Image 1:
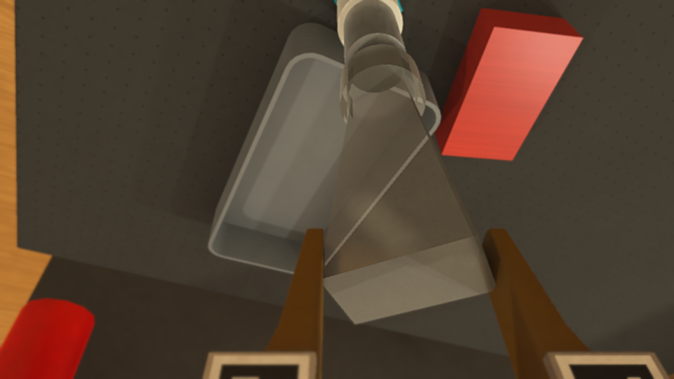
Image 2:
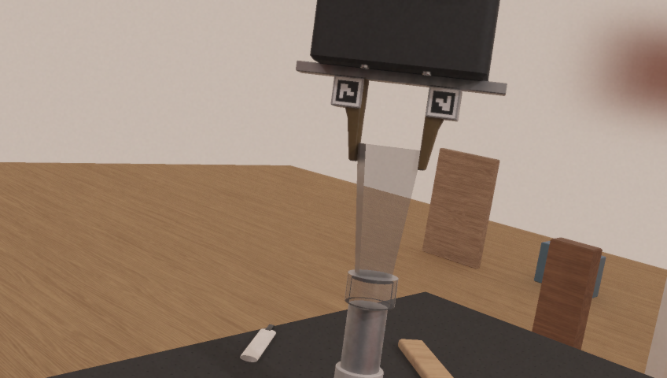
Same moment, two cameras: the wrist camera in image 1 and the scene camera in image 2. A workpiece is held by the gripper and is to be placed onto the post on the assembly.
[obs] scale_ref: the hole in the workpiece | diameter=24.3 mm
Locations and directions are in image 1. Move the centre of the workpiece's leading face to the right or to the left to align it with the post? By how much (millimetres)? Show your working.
Leading end at [379, 82], post at [376, 64]
Gap along the axis ≈ 2.8 mm
Pushed straight on, it lands at [378, 78]
Its miss has a component of 0.4 px to the right
Scale that way ≈ 2.71 px/mm
Offset = 0.4 / 2.71 = 0.1 mm
So: 0.1 mm left
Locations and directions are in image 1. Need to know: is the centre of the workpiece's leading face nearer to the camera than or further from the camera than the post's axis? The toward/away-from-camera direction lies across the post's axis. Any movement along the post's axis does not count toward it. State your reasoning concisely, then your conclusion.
Image 1: leading end at [379, 82], post at [376, 64]
Image 2: leading end at [369, 303], post at [368, 305]
Let g be the gap along the axis, d the offset away from image 1's camera, and s the offset to the right in image 1
s ≈ 0.1 mm
In image 1 it looks 6.6 mm out along the axis: 0.42 g + 0.91 d = 6.6
In image 2 it looks 1.3 mm out along the axis: 0.97 g - 0.23 d + 0.01 s = 1.3
Solving: g = 2.8 mm, d = 6.0 mm
So: Further
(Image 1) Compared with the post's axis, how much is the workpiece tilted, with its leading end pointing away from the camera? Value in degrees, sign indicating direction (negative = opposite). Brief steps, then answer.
If it were straight, the workpiece would be seen about 27° from end-on
It's seen about 27° from end-on
Its back end leans 27 - 27 = 0°
So: 0
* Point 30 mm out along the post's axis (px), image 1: [382, 105]
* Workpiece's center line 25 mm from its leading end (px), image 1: [384, 118]
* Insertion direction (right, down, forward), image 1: [0.00, -0.66, 0.75]
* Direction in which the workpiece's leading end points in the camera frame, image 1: [0.01, -0.66, 0.75]
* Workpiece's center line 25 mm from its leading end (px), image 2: [374, 260]
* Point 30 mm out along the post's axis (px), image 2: [375, 255]
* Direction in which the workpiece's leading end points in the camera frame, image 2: [-0.12, 0.99, 0.07]
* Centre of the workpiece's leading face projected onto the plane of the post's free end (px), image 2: [368, 308]
